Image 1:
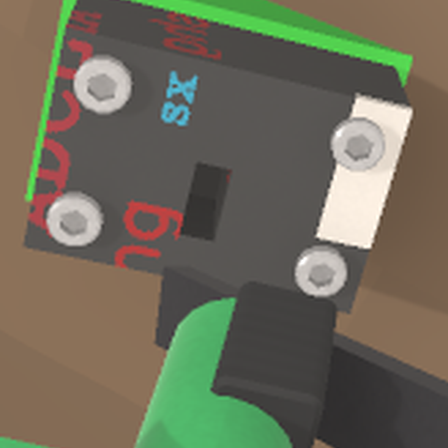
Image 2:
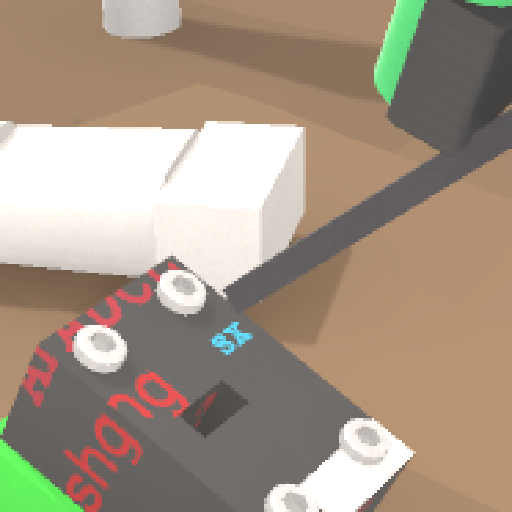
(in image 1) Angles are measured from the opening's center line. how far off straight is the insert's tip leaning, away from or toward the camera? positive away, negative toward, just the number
+15°
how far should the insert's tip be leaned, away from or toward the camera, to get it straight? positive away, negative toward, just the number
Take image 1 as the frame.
-15°
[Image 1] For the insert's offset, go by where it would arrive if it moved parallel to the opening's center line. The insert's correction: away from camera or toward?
Toward the camera.
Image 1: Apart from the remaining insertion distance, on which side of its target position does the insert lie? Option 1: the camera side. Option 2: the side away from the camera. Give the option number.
2
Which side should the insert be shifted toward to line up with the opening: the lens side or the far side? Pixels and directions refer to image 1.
the lens side
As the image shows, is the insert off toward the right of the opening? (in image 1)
No
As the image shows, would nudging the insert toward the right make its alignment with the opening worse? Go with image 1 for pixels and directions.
No
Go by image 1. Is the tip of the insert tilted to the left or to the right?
The tip is tilted to the left.
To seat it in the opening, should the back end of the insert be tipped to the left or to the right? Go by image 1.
left
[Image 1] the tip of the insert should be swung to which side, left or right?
right
